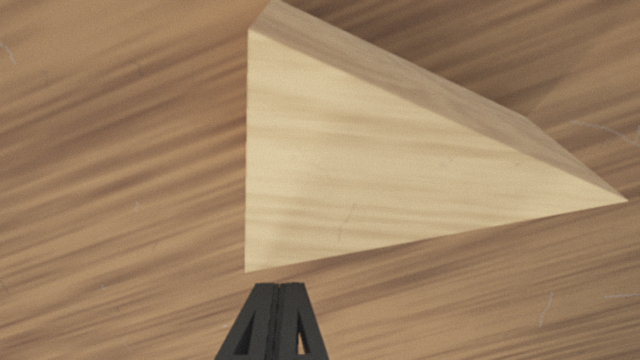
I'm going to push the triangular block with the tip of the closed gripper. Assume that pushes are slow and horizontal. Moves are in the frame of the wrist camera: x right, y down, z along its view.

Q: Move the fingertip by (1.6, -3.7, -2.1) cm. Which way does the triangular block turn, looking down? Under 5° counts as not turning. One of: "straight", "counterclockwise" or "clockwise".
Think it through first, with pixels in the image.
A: The push goes from (280, 293) to (349, 141).
In the image, it goes mostly up.
The center of mass is at (365, 133). Projected to the push's height, it's at (366, 137).
The push's line passes left of the center of mass.
Pushing up, left of the center of mass, turns it clockwise.
Answer: clockwise
